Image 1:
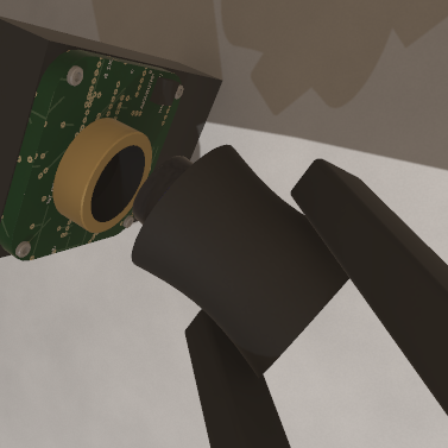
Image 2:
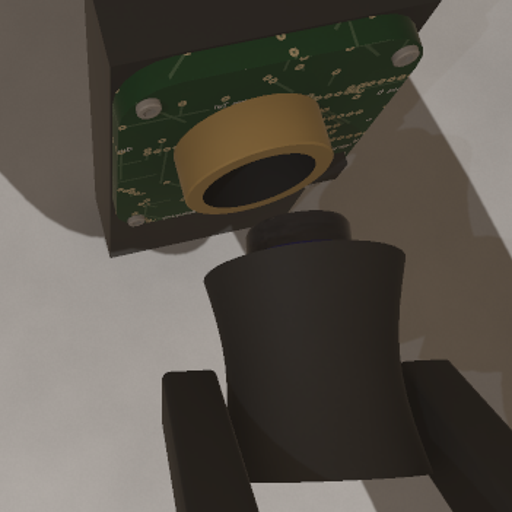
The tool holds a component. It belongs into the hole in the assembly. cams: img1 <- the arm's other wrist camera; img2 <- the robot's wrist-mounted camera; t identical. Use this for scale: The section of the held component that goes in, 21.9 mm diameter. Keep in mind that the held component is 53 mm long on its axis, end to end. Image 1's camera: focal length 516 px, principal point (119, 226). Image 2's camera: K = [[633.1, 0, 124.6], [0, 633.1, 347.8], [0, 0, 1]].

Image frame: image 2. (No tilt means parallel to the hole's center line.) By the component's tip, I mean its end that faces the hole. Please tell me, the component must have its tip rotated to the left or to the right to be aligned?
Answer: To the left.

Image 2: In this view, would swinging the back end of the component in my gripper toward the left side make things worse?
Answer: Yes

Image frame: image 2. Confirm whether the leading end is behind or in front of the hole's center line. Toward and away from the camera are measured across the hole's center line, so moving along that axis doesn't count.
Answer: behind

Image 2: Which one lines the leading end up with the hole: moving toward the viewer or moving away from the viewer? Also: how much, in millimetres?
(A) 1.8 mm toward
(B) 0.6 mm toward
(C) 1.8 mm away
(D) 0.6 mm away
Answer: A

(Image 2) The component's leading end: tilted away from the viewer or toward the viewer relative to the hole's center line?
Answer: away

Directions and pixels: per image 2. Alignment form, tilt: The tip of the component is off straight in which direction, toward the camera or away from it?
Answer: The tip is off straight by 3.8° away from the camera.
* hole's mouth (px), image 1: (119, 184)
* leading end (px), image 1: (158, 186)
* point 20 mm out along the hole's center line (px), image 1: (175, 216)
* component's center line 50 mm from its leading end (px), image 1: (306, 307)
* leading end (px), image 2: (296, 228)
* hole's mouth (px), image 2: (258, 182)
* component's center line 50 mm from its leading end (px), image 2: (319, 464)
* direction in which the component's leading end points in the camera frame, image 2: [-0.05, -0.98, 0.17]
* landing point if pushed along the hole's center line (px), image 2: (281, 177)
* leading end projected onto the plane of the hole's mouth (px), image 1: (125, 168)

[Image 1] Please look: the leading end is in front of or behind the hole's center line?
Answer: in front

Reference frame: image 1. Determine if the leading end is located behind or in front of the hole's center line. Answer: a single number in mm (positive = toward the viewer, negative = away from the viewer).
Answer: 1.7
